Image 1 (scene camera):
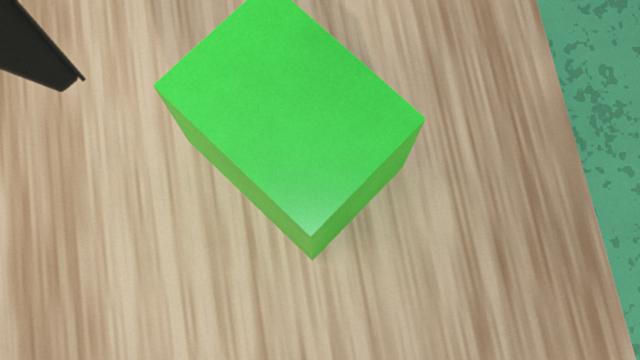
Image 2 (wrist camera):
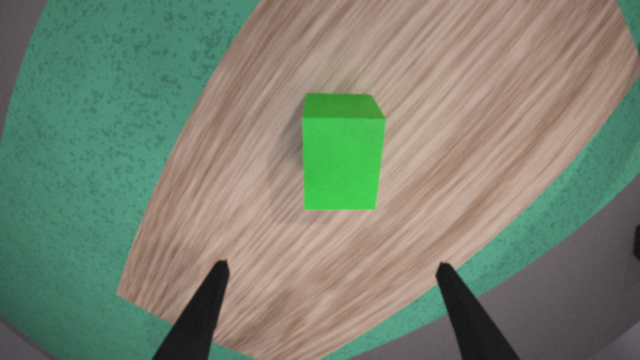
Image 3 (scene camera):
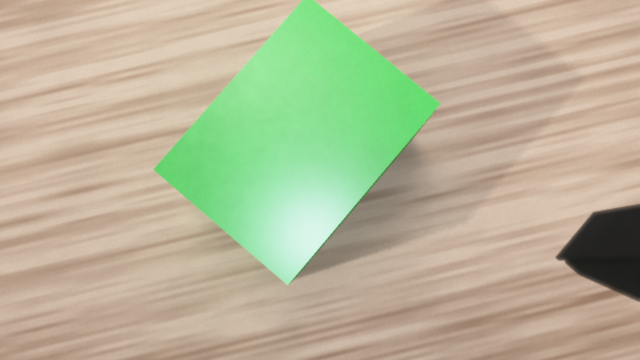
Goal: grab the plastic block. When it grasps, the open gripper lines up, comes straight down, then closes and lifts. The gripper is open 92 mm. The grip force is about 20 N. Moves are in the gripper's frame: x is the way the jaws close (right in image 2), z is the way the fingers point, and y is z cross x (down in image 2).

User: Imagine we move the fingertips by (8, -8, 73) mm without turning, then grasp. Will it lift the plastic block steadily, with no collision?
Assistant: No

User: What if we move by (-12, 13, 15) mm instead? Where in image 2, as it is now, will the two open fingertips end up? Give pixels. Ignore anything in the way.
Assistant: (217, 261) and (401, 265)

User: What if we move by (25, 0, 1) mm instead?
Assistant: (286, 267) and (483, 263)
